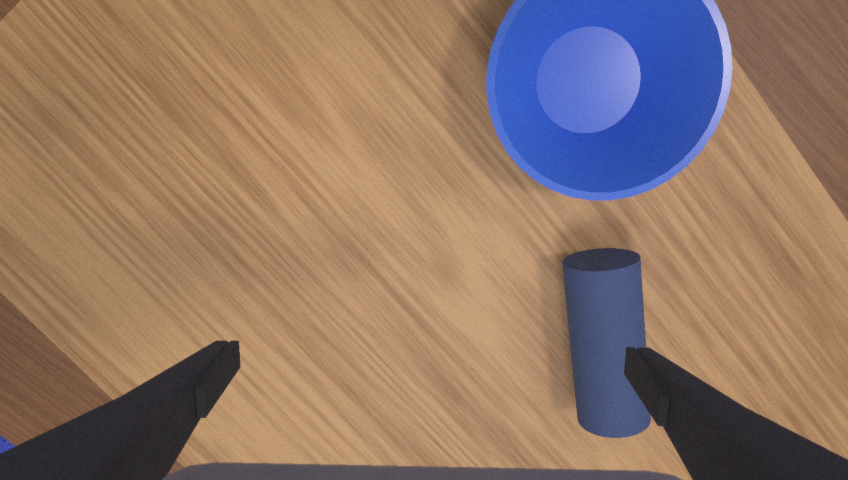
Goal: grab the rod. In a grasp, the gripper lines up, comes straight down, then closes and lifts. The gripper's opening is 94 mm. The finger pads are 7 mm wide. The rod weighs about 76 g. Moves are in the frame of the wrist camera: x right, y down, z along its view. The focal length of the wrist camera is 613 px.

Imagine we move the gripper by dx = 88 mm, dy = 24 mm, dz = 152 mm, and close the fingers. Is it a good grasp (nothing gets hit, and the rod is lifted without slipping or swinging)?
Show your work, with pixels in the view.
Open fingertips: [511, 345] and [703, 348]
Their height above the table: 17 mm
Way in: clear.
The fingers overlap it by 19 mm from their tips.
Width at the pads: 36 mm
Once gripped, the pads press on it about 10° from head-on.
Weight: about 76 g
Center of mass: [607, 341], 4 mm horizontally from the middle of where it's gripped
The pads can hold that.
Answer: Yes.
